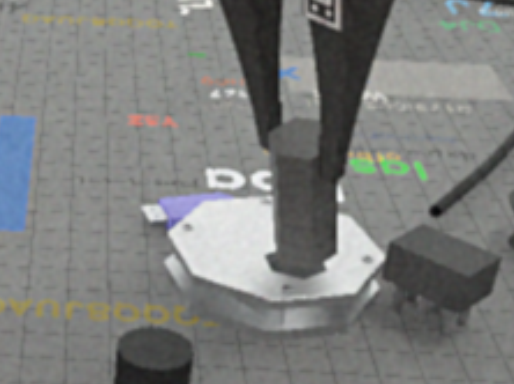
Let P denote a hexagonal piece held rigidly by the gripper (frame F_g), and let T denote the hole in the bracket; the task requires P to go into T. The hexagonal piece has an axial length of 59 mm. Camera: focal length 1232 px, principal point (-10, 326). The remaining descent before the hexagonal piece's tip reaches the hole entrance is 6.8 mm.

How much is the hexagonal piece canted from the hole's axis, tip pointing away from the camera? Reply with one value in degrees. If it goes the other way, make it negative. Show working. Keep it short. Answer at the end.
If it were straight, the hexagonal piece would be seen about 61° from end-on
It's seen about 47° from end-on
Its top leans 61 - 47 = 14° towards the camera, so its tip points away from the camera
Answer: 14
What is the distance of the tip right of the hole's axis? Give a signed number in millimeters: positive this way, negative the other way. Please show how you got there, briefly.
Tip at (305, 248), hole at (295, 262)
Gap along the axis ≈ 6.8 mm
Pushed straight in, it lands at (302, 262)
Its miss has a component of 7.3 px right
Scale that way ≈ 2.43 px/mm
Offset = 7.3 / 2.43 = 3.0 mm
Answer: 3.0
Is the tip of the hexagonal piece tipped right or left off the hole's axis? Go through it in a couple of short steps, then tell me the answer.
Tip at (305, 248)
50 mm back along its center line: (303, 155)
If it were straight, that would be at (325, 139)
The difference has a component of 18.7 px left
At about 2.6 px/mm, that's 18.7 / 2.6 = 7.2 mm
Its top leans asin(7.2 / 50) = 8° that way, so its tip points right
Answer: right
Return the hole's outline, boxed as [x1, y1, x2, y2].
[264, 247, 327, 278]
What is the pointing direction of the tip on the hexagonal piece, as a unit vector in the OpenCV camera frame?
[0.20, 0.69, 0.70]
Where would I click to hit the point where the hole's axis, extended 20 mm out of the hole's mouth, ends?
(302, 221)
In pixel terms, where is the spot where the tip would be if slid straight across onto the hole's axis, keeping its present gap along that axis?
(297, 248)
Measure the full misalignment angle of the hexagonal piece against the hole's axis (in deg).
17°
